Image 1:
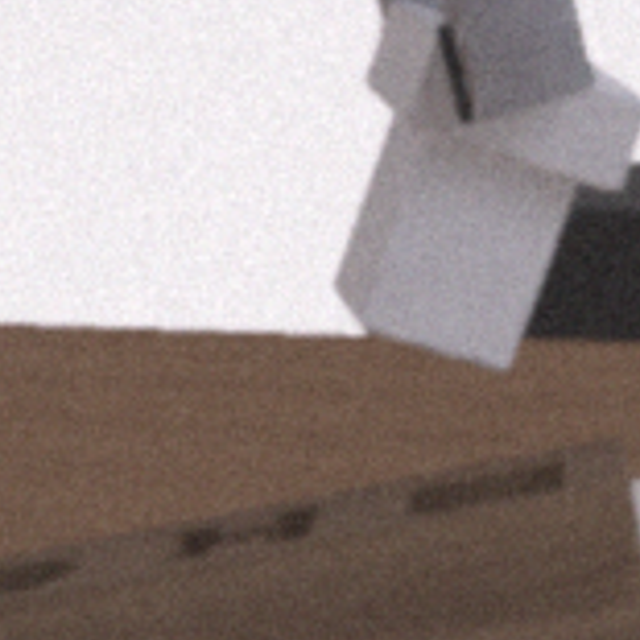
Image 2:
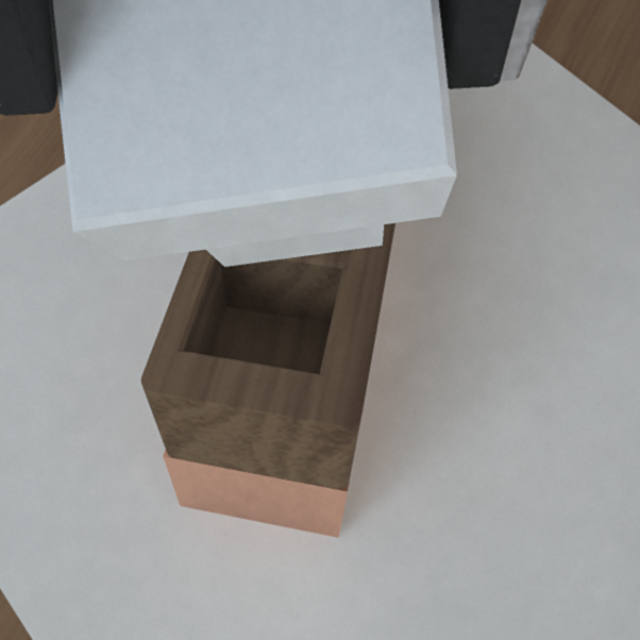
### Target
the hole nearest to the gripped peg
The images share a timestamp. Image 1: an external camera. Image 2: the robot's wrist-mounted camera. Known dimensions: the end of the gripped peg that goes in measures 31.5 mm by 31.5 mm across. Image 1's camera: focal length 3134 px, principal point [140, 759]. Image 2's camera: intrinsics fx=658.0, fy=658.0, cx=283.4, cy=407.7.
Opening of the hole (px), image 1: [481, 487]
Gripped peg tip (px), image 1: [416, 332]
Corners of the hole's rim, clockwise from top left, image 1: [409, 487], [562, 457], [559, 488], [398, 519]
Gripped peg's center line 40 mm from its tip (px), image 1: [485, 141]
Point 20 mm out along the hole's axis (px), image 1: [462, 391]
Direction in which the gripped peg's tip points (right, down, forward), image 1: [-0.31, 0.89, 0.33]
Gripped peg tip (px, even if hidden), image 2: [294, 179]
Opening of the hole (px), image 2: [265, 305]
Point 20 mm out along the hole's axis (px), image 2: [262, 245]
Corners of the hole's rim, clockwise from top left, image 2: [218, 246], [343, 265], [319, 372], [182, 348]
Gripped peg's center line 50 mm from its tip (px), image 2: [249, 47]
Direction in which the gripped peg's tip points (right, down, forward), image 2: [0.13, -0.02, 0.99]
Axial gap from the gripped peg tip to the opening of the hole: 32.6 mm
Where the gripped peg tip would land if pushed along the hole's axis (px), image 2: [293, 286]
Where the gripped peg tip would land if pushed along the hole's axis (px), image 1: [448, 489]

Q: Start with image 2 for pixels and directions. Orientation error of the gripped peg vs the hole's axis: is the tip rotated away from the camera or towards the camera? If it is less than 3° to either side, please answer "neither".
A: Away

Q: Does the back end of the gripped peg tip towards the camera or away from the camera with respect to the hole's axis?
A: Towards

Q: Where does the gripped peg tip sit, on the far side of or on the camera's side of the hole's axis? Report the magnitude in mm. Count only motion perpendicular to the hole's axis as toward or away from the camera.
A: Far side, 5.7 mm

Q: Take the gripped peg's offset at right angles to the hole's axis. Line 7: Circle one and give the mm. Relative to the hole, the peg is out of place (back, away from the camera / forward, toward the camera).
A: Back, away from the camera, 5.7 mm

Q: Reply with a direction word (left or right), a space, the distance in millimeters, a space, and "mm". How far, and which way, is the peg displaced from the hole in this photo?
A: right 6.8 mm

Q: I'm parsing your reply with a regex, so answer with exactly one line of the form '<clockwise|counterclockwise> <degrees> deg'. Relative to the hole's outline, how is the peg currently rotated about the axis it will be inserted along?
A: counterclockwise 15.9 deg

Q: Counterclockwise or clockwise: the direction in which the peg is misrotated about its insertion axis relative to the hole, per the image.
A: counterclockwise

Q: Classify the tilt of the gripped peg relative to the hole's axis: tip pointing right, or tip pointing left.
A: Right

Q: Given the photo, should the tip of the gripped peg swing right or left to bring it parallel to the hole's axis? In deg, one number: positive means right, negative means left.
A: -7.5

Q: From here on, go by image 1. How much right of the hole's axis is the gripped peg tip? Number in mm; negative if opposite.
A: -6.6

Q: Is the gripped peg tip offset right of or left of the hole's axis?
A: Left
